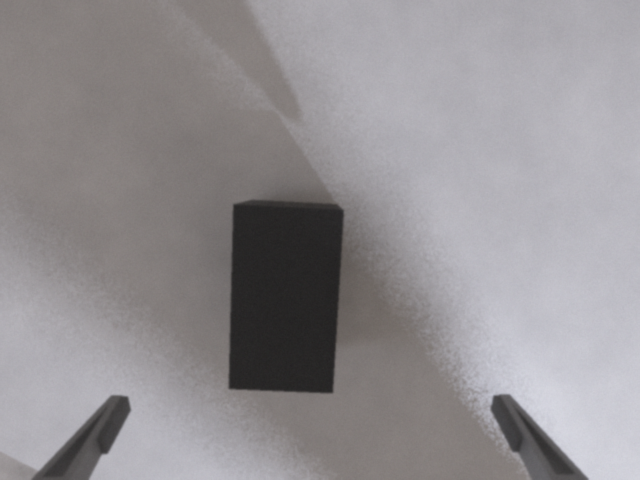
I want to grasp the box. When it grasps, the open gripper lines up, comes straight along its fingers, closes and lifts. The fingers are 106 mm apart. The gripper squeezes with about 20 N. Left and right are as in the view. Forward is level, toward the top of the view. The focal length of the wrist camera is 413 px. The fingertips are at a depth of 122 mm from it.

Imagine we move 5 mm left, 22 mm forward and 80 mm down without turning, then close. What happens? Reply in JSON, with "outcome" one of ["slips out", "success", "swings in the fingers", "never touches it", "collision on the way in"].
{"outcome": "success"}
